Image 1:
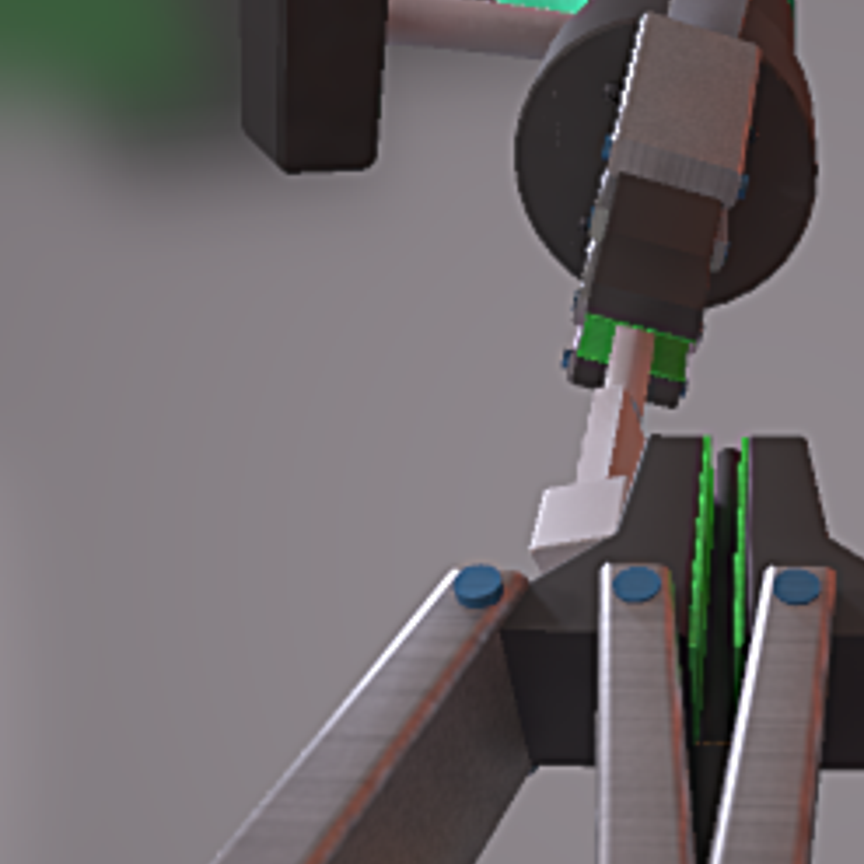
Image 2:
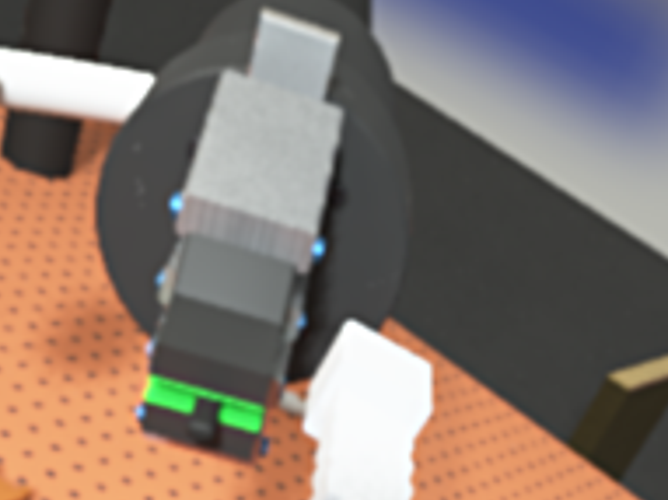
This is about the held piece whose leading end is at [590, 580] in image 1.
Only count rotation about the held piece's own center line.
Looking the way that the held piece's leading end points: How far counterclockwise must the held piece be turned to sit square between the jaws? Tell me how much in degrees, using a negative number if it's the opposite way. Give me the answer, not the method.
29
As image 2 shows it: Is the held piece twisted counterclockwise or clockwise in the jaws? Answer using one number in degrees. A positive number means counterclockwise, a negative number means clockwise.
-29
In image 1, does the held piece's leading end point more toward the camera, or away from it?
toward
